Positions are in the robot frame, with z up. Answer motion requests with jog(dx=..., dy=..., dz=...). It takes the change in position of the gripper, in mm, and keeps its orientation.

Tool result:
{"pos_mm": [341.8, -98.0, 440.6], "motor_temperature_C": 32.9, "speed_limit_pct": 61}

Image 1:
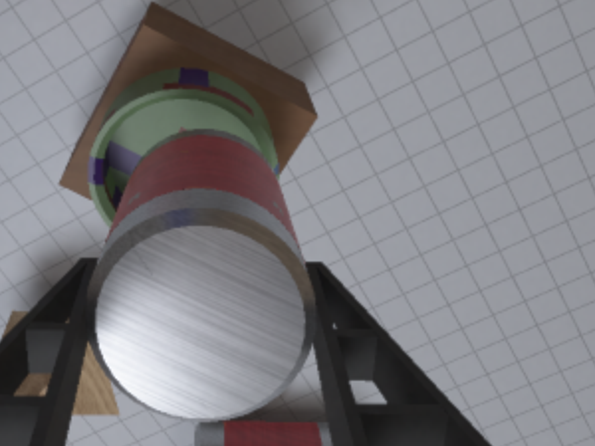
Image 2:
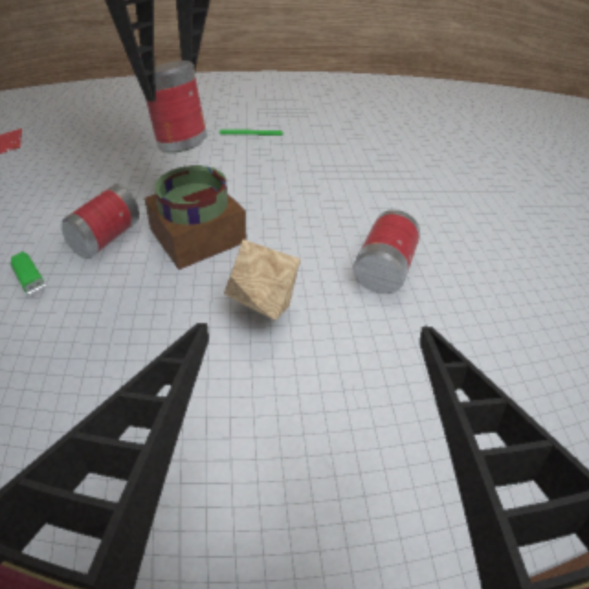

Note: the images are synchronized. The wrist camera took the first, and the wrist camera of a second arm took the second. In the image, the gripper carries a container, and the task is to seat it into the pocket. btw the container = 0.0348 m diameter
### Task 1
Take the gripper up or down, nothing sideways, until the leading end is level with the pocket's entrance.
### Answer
jog(dx=0.0, dy=0.0, dz=-26.3)

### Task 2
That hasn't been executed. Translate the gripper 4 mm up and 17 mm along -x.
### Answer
jog(dx=-17.0, dy=0.0, dz=4.0)
